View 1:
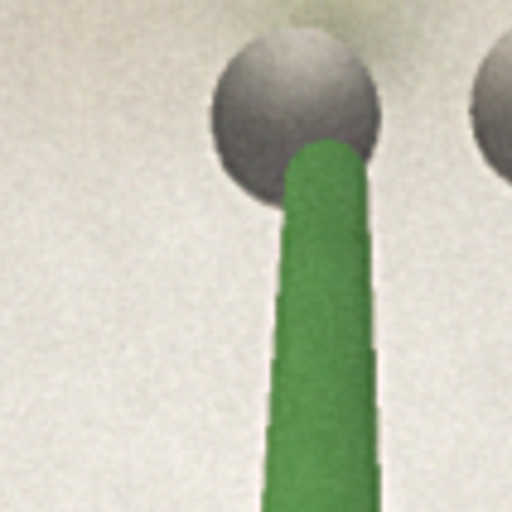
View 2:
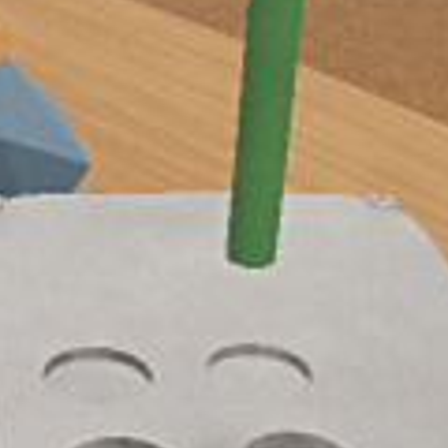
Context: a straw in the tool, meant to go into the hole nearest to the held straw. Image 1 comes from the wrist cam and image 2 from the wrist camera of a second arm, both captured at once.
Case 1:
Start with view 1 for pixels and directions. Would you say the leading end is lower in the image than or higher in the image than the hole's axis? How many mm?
Lower, 1.0 mm
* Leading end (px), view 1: (326, 184)
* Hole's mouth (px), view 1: (295, 121)
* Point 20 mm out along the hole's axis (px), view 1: (291, 172)
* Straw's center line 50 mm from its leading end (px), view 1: (323, 355)
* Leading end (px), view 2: (250, 257)
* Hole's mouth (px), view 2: (259, 370)
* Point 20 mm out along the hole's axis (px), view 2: (272, 262)
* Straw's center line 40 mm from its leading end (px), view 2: (274, 13)
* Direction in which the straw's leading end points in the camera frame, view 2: [-0.01, 0.81, 0.59]
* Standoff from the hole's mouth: 20.3 mm
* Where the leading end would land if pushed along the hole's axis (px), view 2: (238, 367)
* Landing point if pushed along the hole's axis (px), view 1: (327, 132)
